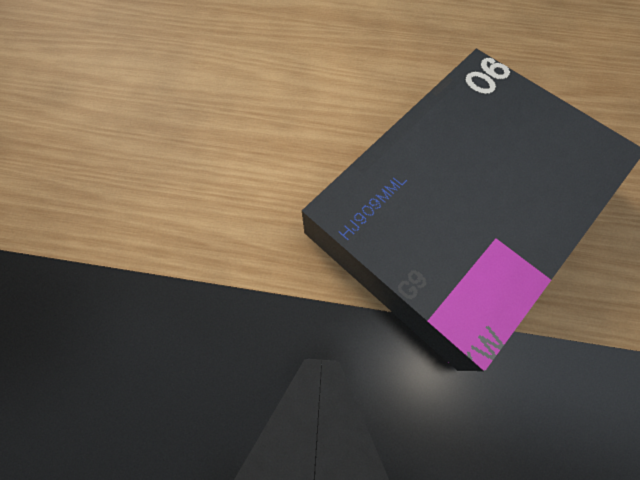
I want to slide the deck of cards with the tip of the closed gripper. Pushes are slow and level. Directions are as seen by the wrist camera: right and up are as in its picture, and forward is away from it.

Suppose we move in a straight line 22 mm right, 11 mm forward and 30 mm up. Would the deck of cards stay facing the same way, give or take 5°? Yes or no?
Yes
